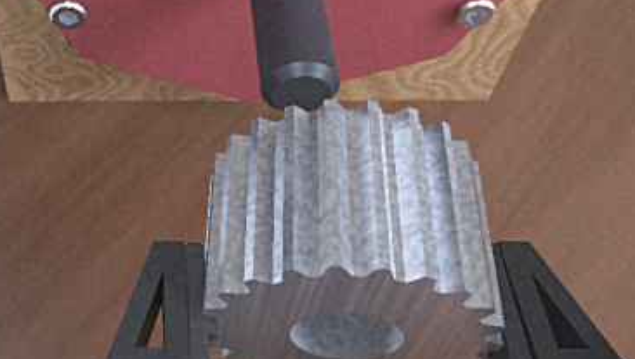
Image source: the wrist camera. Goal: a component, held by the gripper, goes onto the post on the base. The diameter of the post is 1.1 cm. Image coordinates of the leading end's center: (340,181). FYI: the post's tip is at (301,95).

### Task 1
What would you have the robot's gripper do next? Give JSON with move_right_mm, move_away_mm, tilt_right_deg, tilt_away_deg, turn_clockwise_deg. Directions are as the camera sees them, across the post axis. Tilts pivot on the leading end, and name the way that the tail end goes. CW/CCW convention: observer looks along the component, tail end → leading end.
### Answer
{"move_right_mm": -3.1, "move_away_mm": 4.1, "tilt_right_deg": 6, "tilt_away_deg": 2, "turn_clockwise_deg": 0}
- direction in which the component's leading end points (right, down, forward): [0.12, -0.78, 0.61]
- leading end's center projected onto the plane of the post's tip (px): (320,72)
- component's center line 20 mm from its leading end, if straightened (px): (368,338)
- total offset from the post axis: 5 mm
